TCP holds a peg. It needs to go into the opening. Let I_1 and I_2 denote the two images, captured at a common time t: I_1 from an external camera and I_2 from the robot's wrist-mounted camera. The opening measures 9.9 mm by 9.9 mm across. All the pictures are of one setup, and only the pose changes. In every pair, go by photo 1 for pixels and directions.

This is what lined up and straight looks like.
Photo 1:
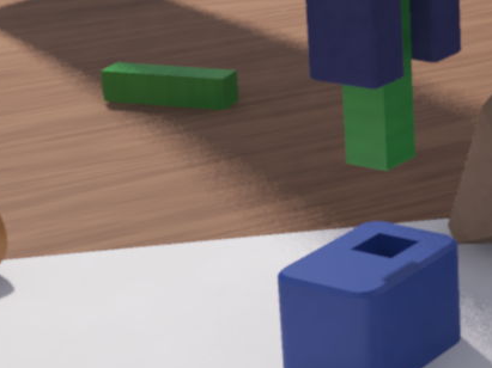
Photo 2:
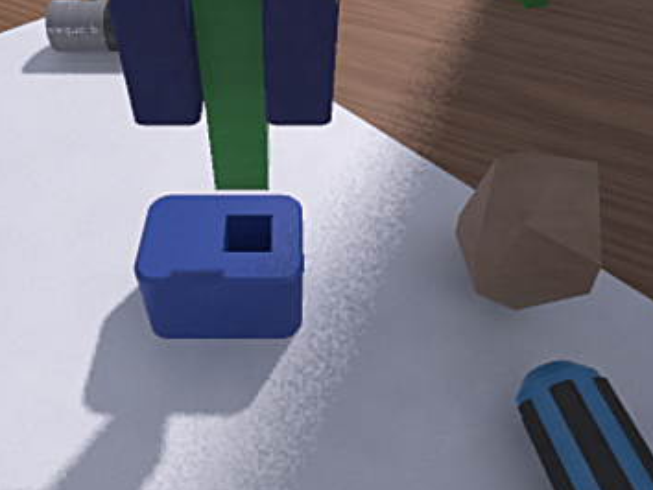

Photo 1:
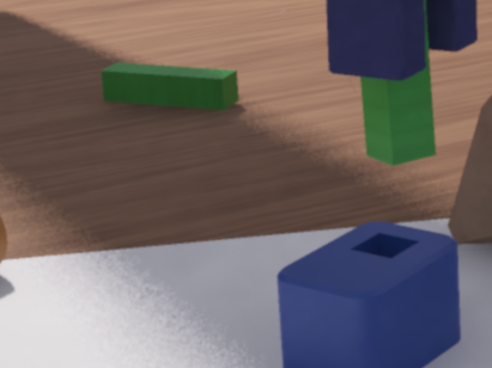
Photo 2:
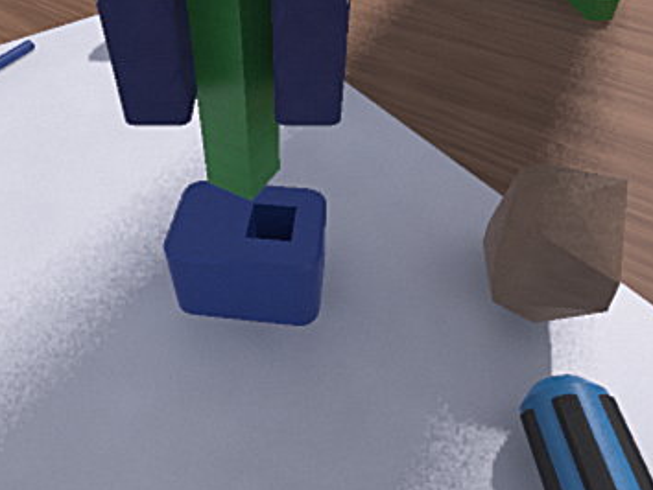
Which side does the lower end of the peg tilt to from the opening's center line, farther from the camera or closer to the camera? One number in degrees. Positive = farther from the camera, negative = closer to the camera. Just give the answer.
-2

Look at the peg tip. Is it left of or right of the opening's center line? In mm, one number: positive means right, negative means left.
4

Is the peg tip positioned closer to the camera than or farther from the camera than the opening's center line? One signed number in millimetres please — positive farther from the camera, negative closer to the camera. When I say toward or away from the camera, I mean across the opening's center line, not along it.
-7

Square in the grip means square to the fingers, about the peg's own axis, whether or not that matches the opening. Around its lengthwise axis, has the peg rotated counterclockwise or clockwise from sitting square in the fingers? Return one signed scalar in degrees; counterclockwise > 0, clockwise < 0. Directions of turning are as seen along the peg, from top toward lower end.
-30

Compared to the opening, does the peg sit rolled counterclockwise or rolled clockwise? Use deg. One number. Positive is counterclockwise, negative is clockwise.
-23
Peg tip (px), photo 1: (401, 155)
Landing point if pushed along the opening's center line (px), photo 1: (405, 257)
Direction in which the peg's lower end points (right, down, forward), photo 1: [0.06, 0.97, 0.22]

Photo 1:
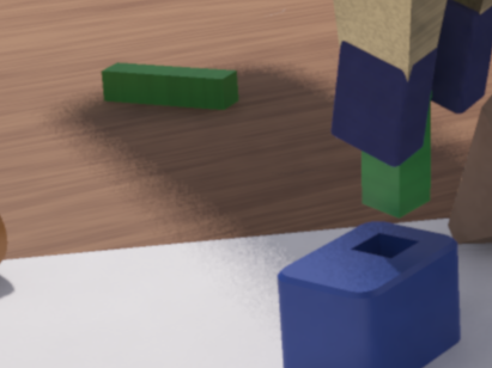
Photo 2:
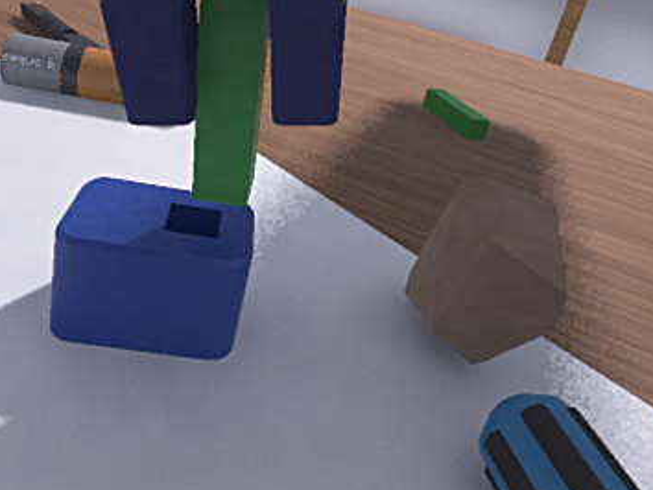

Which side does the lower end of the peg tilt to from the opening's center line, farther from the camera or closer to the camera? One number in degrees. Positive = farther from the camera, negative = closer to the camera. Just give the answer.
8

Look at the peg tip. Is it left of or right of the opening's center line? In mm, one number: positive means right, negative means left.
3

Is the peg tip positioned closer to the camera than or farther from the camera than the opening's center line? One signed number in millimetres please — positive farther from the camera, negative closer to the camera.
4

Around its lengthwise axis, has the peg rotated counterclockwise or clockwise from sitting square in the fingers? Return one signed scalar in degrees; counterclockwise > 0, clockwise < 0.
-5

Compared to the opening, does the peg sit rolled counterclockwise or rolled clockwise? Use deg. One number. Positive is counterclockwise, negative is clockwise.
-6
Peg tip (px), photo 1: (396, 201)
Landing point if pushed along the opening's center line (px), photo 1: (397, 237)
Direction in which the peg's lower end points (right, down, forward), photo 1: [-0.02, 0.92, 0.38]
